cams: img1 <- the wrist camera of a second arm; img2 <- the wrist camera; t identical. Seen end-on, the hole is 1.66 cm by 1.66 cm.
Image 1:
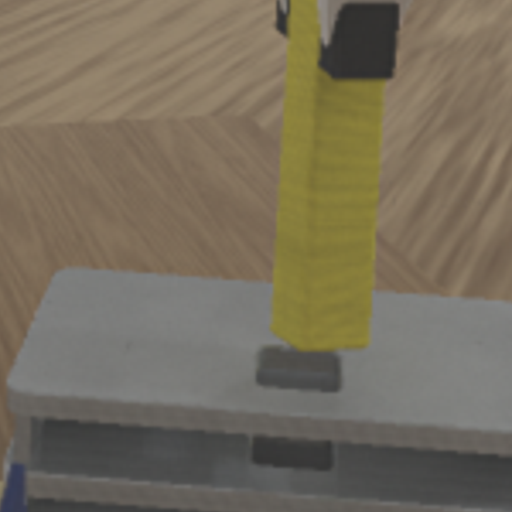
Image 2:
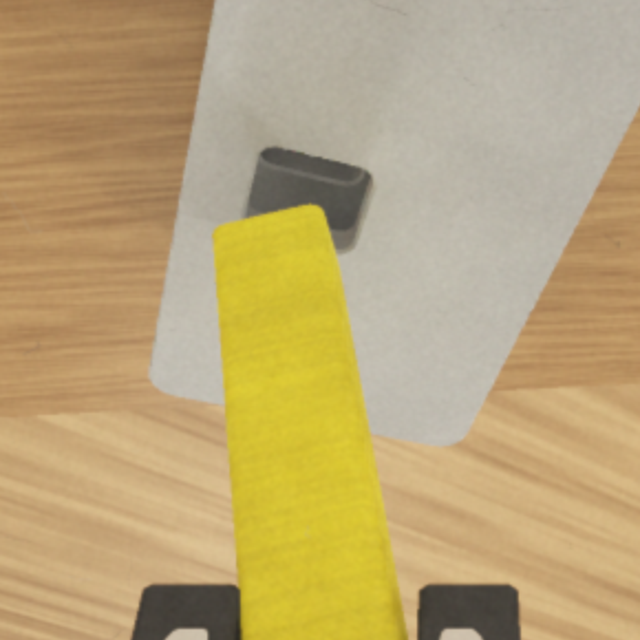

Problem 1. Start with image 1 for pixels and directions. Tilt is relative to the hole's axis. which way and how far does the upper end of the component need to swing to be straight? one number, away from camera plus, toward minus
-12.3°
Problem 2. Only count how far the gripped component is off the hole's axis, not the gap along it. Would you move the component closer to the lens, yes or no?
No
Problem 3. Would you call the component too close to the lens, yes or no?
Yes
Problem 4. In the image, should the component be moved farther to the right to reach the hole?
No
